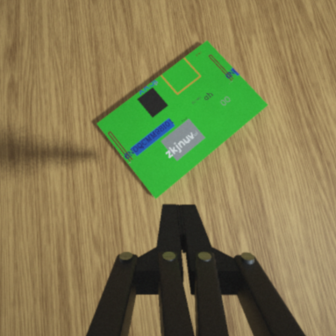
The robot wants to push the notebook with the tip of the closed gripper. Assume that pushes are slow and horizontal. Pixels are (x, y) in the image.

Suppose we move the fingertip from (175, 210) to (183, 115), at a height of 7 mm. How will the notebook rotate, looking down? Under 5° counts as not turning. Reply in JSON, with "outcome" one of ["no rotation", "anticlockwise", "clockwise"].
{"outcome": "clockwise"}
